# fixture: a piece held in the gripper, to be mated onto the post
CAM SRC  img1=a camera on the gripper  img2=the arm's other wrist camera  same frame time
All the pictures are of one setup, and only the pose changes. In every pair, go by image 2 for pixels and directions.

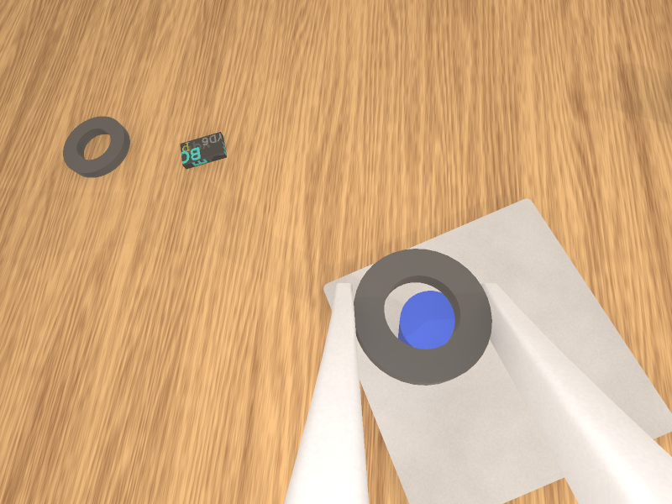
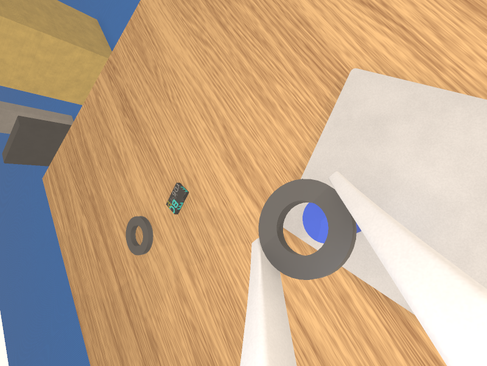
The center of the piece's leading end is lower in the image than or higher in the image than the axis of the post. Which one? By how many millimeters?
Lower, 2.1 mm
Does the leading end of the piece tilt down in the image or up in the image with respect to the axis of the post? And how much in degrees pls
Down, 9 deg
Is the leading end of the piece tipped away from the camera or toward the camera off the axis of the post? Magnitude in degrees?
Away, 4 deg
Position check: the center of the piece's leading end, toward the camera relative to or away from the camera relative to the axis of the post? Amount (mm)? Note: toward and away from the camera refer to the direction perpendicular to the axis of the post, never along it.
Away, 4.6 mm
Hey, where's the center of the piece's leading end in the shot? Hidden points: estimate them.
[306, 228]
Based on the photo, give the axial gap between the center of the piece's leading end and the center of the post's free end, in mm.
10.5 mm

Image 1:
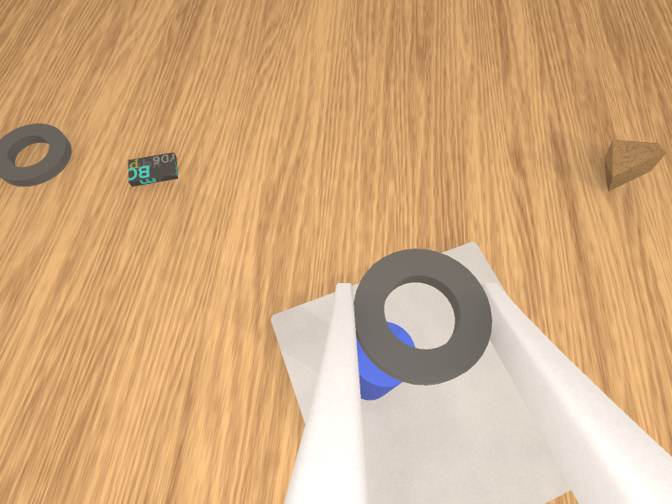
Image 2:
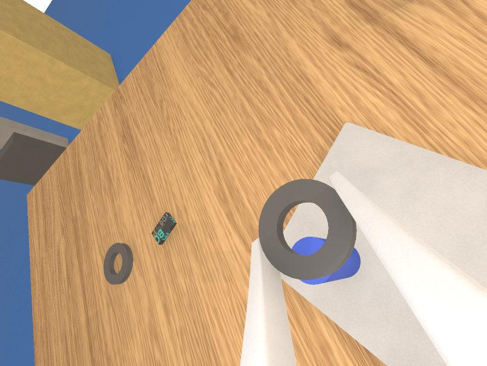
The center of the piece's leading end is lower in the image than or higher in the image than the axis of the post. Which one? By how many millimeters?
Higher, 13.5 mm
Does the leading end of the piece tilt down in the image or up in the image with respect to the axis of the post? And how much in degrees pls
Up, 1 deg
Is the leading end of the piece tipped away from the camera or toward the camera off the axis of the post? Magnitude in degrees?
Toward, 1 deg
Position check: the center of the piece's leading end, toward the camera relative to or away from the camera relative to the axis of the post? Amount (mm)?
Toward, 1.3 mm
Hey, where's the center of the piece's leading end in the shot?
[306, 228]
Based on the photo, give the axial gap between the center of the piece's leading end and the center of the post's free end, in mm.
10.9 mm

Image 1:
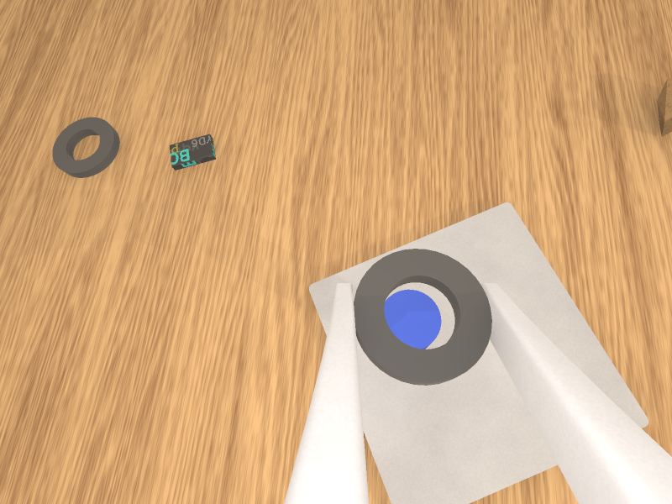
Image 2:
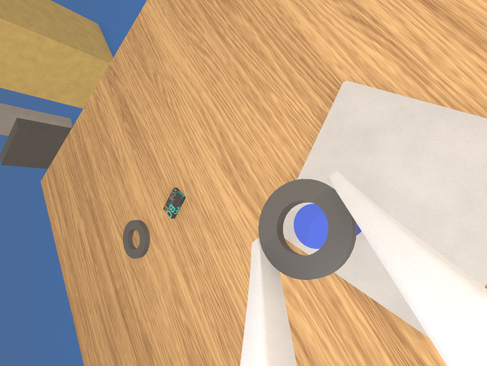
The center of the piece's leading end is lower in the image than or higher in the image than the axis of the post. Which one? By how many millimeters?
Lower, 0.5 mm
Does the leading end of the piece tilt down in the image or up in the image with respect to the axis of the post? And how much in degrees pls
Down, 8 deg
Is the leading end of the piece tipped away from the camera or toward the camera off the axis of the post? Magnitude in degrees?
Away, 3 deg
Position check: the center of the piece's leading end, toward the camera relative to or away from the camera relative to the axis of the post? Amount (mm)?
Toward, 2.2 mm
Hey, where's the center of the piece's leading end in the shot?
[306, 228]
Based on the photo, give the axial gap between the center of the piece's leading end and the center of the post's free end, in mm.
13.6 mm
